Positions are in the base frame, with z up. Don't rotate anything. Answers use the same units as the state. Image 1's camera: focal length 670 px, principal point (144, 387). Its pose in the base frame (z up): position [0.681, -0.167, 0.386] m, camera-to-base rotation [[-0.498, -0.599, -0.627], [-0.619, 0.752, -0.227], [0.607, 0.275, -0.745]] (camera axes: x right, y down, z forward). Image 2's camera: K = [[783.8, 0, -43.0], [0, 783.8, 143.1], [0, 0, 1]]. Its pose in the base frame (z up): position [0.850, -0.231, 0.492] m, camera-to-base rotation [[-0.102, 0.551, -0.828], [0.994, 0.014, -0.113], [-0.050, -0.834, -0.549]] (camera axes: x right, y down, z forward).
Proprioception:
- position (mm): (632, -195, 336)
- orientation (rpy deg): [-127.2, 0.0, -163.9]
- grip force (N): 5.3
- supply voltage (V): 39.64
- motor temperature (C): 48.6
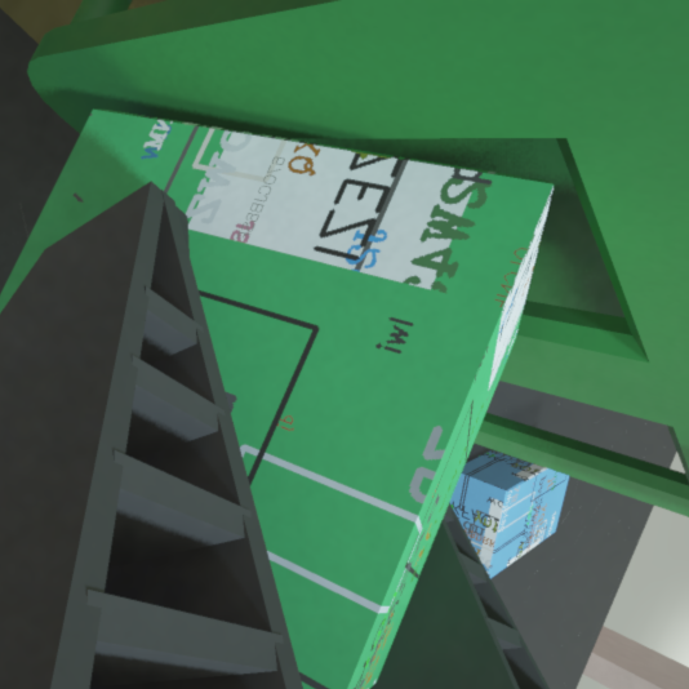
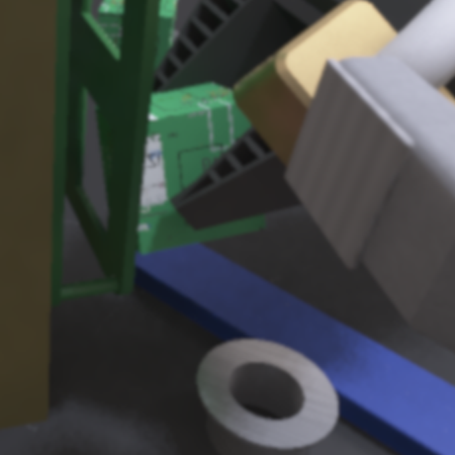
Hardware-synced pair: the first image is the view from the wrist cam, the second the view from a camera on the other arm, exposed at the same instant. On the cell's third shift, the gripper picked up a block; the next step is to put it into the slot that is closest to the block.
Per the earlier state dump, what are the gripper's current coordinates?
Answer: (632, -195, 336)
